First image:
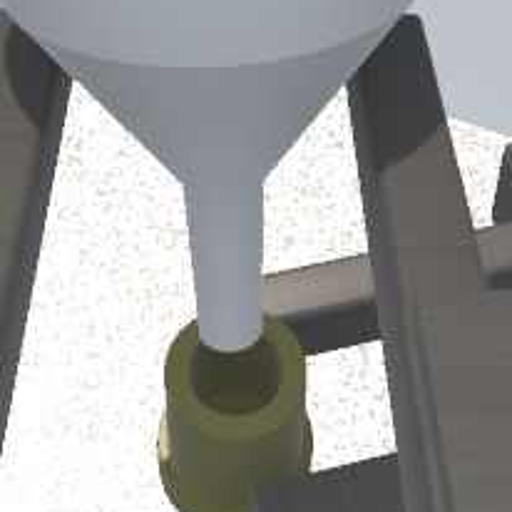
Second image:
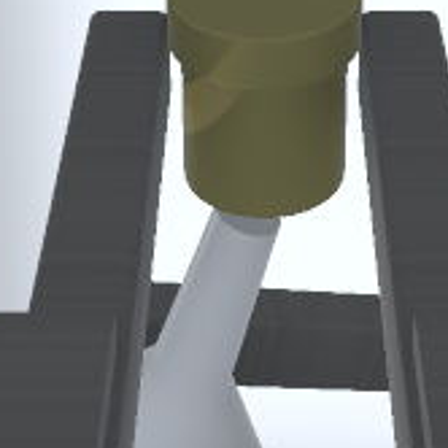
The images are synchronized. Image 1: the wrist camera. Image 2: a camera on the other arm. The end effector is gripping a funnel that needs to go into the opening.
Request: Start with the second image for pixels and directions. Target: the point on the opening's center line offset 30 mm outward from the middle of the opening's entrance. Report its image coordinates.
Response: (264, 365)
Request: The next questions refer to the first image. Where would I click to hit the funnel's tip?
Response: (230, 329)
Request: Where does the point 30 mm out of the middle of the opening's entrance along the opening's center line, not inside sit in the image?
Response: (236, 235)
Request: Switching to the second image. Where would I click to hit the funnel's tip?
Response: (248, 213)
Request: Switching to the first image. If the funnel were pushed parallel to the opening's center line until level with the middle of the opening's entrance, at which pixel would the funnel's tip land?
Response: (230, 357)
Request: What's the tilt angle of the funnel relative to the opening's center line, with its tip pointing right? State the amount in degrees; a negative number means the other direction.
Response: 2
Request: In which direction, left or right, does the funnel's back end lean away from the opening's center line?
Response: Left
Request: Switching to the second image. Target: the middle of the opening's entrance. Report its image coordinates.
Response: (264, 167)
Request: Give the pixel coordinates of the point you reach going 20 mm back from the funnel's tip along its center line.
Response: (200, 342)
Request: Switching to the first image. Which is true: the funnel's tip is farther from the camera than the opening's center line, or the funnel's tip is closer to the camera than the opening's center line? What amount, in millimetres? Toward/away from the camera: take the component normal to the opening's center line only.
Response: 2 mm farther
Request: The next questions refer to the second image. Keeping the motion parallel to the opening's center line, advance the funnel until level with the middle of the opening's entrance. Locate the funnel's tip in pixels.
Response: (247, 165)
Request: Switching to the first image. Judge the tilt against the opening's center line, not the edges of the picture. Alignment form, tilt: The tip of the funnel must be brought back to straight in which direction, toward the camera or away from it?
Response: The tip must be brought back 18° away from the camera.
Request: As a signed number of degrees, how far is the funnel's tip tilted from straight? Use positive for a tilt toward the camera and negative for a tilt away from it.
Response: +18°
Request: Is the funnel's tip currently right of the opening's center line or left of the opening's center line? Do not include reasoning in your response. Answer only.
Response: Left
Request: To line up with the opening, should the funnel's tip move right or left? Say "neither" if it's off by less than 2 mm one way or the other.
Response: neither
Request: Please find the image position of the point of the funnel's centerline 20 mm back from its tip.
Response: (224, 201)
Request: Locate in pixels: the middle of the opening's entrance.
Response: (235, 370)
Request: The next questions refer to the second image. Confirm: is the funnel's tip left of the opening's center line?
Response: Yes
